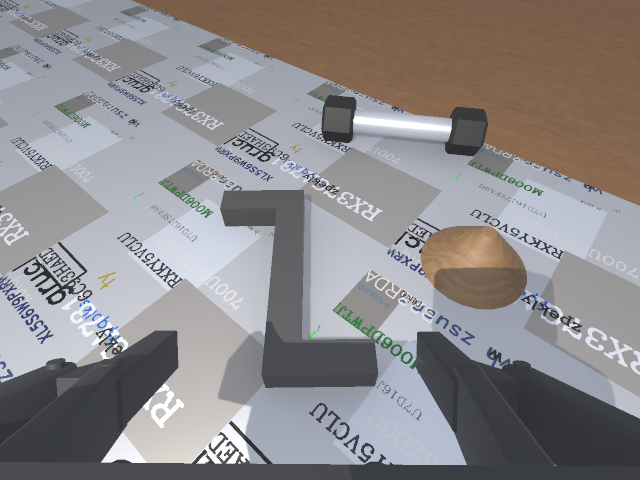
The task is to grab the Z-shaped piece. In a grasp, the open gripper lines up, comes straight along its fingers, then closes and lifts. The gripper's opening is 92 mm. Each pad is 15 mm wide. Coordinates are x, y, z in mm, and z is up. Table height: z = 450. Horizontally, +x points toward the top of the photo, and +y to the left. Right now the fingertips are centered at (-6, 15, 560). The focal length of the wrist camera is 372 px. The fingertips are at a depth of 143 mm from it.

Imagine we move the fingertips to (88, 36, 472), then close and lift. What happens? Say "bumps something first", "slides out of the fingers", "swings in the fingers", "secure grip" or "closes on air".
secure grip

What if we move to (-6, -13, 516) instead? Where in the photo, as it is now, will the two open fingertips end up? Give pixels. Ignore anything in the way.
(264, 388) and (458, 389)

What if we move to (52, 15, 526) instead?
(221, 276) and (387, 276)

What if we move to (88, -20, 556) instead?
(285, 192) and (451, 192)

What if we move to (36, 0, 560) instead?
(232, 263) and (433, 263)

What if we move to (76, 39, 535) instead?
(183, 233) and (342, 233)

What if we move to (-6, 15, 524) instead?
(201, 382) and (401, 383)

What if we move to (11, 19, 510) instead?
(207, 358) and (385, 359)

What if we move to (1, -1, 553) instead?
(224, 342) and (448, 343)
